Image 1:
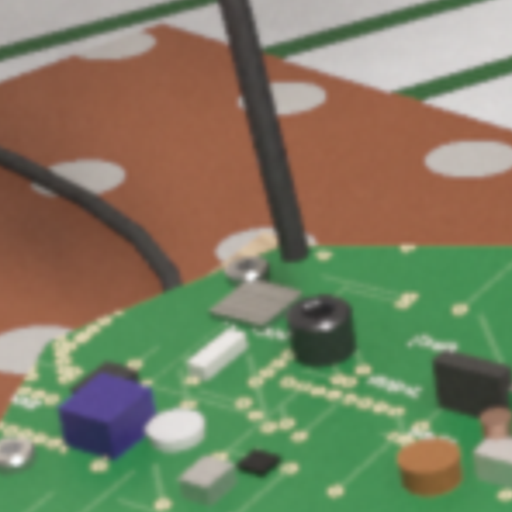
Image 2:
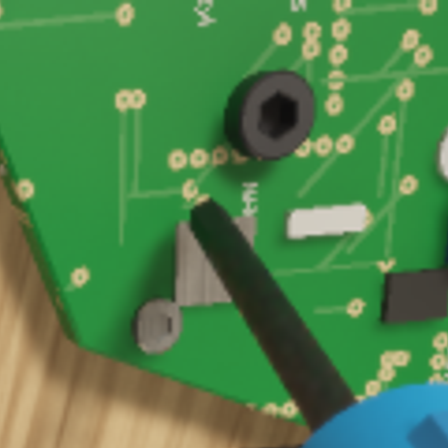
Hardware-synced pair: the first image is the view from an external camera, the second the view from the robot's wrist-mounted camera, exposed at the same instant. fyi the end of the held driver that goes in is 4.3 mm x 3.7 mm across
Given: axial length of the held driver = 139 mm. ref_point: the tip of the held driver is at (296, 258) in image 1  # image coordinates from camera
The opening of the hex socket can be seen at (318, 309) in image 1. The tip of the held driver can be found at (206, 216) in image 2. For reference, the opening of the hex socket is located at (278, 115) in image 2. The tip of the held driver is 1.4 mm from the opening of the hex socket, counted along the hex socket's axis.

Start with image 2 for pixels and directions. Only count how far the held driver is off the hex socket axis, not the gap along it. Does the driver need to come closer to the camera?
No.

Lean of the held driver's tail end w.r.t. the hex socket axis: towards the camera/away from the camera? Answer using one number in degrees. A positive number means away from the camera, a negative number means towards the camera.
-3

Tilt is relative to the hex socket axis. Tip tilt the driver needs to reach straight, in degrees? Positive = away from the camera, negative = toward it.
-3°
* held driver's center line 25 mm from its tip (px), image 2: (252, 288)

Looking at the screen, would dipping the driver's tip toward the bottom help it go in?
Yes

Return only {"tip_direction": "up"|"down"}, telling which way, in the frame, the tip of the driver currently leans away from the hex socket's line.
{"tip_direction": "up"}
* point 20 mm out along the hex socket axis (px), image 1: (298, 176)
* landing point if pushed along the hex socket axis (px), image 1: (297, 267)
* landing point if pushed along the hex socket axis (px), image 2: (202, 215)
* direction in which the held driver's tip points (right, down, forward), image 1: [0.23, 0.96, 0.15]
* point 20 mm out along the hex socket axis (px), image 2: (345, 119)

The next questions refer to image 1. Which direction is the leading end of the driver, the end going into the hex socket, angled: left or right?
right

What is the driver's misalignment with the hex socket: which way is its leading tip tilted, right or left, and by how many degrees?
Right, 5 degrees
